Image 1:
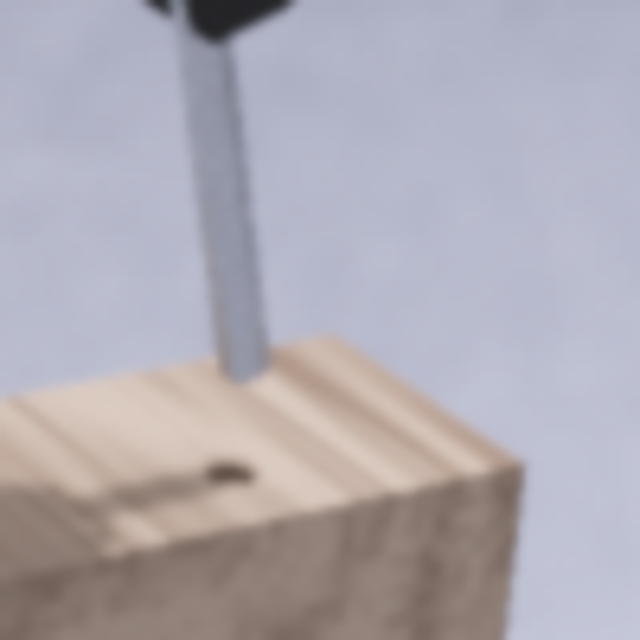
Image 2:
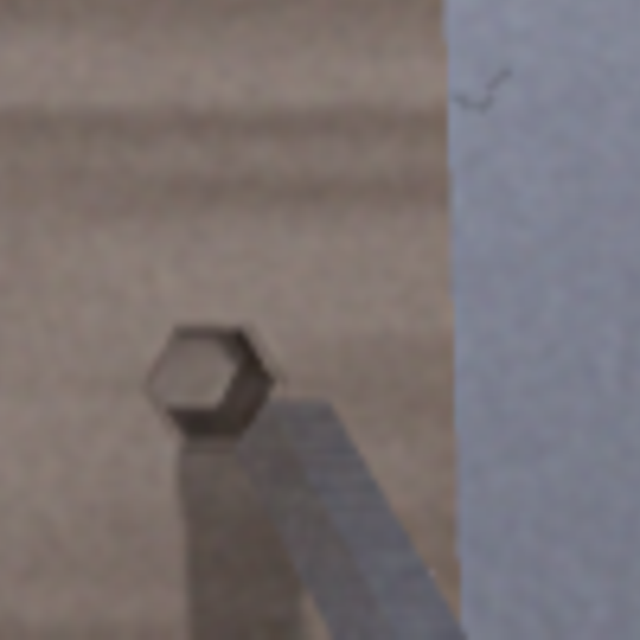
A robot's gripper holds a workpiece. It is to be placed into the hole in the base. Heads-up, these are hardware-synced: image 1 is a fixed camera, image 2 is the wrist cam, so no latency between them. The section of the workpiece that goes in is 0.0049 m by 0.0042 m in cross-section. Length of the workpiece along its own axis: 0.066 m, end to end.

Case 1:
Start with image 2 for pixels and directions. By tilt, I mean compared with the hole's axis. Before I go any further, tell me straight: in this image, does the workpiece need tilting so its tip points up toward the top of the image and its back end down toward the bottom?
No
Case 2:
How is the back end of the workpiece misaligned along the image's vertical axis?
Tilted down
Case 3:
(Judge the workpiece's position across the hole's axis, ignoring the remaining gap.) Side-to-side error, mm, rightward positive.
0.7 mm
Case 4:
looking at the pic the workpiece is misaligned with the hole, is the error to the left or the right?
to the right
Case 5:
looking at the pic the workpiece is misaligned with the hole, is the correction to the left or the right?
to the left
